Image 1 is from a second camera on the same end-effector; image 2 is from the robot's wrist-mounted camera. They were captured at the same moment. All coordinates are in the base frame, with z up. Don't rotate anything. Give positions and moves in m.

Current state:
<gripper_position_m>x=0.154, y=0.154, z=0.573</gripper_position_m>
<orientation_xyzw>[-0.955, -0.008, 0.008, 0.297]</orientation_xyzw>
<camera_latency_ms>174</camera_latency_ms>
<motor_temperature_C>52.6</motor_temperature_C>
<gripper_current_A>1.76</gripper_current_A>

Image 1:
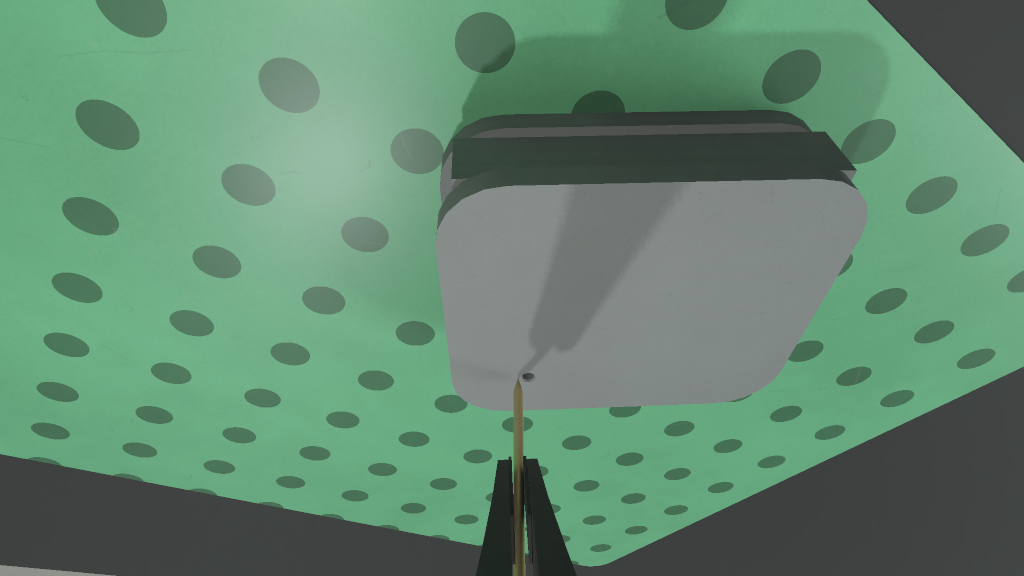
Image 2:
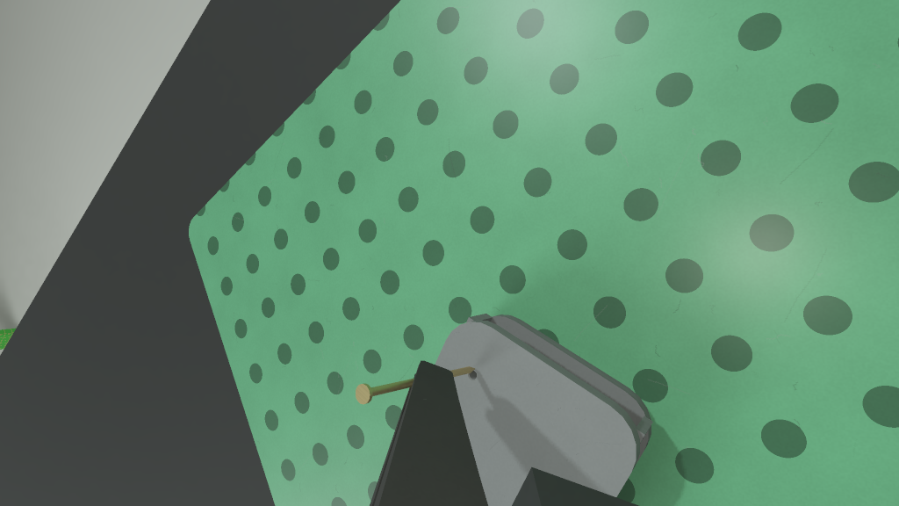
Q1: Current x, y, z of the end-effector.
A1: x=0.154, y=0.154, z=0.573

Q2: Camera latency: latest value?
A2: 174 ms

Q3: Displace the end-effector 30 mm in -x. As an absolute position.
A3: x=0.124, y=0.154, z=0.573
